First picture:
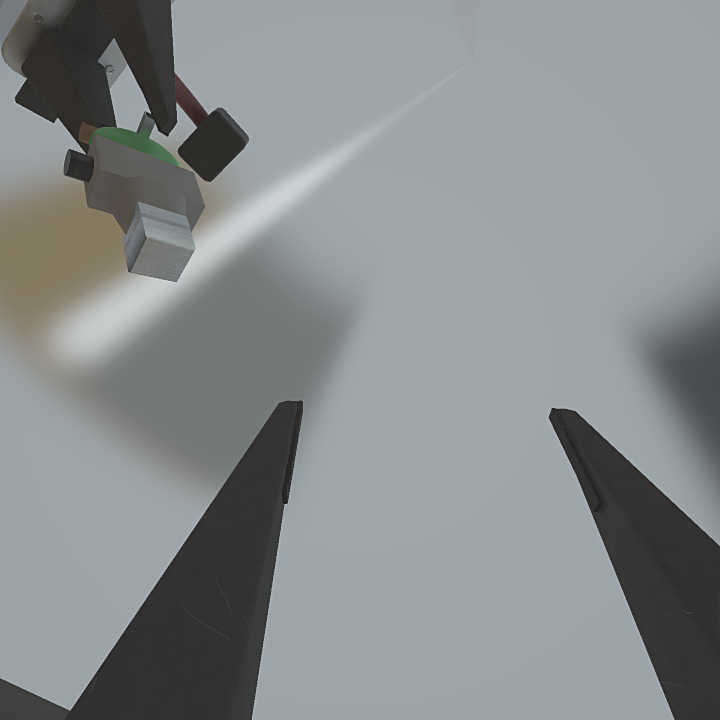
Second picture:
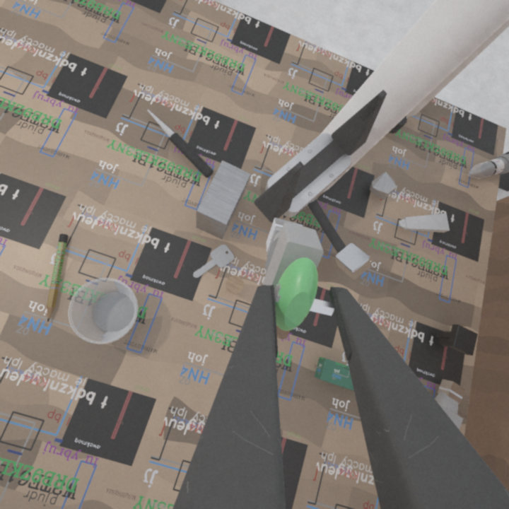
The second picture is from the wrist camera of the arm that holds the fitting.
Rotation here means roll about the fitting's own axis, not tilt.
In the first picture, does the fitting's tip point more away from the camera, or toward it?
toward
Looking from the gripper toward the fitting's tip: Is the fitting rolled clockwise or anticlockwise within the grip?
clockwise
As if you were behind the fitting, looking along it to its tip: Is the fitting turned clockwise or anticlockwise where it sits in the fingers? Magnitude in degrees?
clockwise, 14°
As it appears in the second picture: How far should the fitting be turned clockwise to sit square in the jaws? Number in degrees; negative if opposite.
-14
